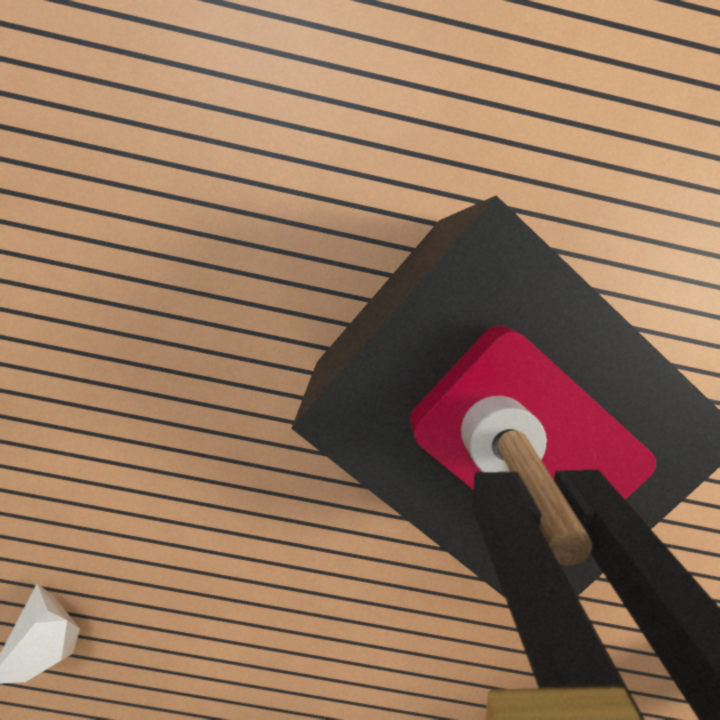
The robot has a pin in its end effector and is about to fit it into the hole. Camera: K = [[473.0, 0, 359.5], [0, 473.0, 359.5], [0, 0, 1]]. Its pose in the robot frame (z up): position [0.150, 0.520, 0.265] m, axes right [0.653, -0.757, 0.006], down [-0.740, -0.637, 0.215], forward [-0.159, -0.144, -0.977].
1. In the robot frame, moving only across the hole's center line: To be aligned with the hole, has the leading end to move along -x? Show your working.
Move right ≈ -1.1 mm, along [0.65, -0.76, 0.00]
Move toward the bottom of the picture ≈ 0.7 mm, along [-0.76, -0.65, 0.00]
x: -1.1 × 0.65 + 0.7 × -0.76 = -1.2 mm
Answer: Yes

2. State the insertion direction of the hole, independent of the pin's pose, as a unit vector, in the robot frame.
[0.00, 0.00, -1.00]

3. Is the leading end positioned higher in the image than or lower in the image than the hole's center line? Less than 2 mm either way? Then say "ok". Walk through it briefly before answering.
Leading end at (513, 443), hole at (508, 445)
Gap along the axis ≈ 0.6 mm
Pushed straight in, it lands at (512, 442)
Its miss has a component of 2.2 px toward the top of the picture
Scale that way ≈ 3.19 px/mm
Offset = 2.2 / 3.19 = 0.7 mm
Answer: ok

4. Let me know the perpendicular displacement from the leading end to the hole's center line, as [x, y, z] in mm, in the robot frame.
[-1.2, 0.4, 0.0]

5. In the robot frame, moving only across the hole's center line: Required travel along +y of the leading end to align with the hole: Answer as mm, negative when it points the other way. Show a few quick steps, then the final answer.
Move right ≈ -1.1 mm, along [0.65, -0.76, 0.00]
Move toward the bottom of the picture ≈ 0.7 mm, along [-0.76, -0.65, 0.00]
y: -1.1 × -0.76 + 0.7 × -0.65 = 0.4 mm
Answer: 0.4

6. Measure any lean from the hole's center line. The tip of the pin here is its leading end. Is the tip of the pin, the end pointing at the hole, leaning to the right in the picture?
Yes

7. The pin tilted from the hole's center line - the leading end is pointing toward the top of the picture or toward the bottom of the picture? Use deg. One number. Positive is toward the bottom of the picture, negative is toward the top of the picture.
-5
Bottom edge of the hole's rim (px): (507, 461)
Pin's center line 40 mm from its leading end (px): (560, 530)
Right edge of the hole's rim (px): (525, 445)
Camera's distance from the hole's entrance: 14.8 cm
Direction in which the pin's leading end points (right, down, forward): [0.06, -0.29, 0.95]
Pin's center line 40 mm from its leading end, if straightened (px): (574, 517)
